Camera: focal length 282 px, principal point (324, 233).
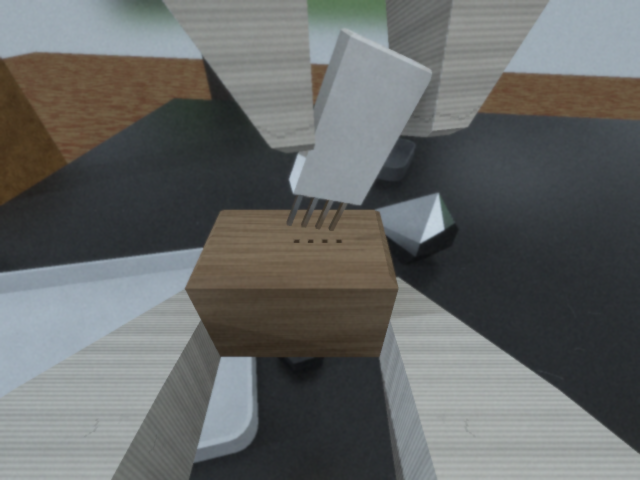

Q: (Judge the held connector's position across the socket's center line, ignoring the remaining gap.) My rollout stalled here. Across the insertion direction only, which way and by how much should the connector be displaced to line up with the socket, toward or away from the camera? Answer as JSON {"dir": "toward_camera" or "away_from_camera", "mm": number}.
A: {"dir": "away_from_camera", "mm": 1.0}
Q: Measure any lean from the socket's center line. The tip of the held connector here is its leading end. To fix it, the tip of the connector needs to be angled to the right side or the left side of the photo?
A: It needs to be angled to the right side.
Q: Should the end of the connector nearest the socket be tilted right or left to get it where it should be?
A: right
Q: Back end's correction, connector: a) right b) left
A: b
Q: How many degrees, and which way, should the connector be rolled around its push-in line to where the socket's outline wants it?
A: 15° clockwise.
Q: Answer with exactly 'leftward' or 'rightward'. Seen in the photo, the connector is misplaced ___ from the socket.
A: leftward
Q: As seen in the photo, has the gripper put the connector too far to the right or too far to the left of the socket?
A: It has put it too far to the left.
